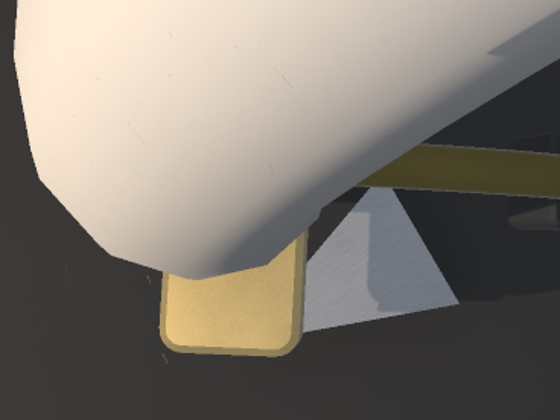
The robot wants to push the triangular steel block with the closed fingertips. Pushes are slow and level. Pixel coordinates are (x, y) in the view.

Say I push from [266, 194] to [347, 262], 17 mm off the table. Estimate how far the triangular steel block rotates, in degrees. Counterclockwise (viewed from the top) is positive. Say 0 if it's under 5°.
0
